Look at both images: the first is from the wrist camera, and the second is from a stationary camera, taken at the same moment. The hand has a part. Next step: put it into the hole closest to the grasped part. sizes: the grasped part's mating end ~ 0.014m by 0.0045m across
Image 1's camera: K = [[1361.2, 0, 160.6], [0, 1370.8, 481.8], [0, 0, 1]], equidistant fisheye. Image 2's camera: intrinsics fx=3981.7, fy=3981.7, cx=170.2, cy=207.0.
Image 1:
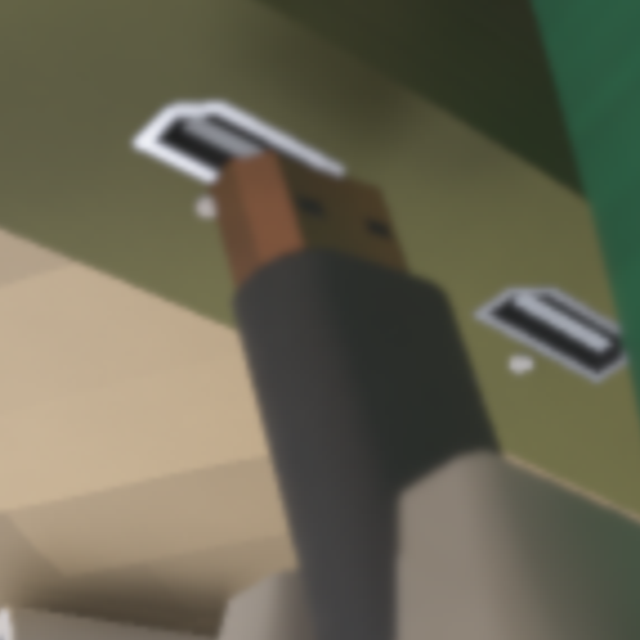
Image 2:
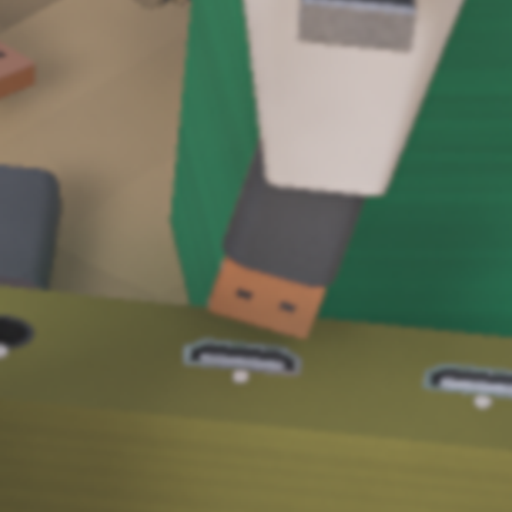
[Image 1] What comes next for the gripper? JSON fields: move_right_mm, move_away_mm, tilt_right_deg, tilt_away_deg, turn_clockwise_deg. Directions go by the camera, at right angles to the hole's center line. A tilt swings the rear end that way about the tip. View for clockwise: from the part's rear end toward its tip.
{"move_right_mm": -3.5, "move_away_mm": 1.7, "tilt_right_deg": -10, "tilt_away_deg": -7, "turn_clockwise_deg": 0}
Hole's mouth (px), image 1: [254, 162]
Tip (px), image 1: [307, 186]
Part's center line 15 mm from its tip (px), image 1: [366, 376]
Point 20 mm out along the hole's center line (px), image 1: [268, 397]
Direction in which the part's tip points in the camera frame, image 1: [-0.19, -0.88, 0.43]
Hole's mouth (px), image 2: [242, 356]
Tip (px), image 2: [257, 317]
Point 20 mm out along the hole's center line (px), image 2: [256, 232]
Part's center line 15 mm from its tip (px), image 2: [290, 227]
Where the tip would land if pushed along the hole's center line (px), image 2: [254, 343]
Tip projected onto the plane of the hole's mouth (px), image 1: [302, 142]
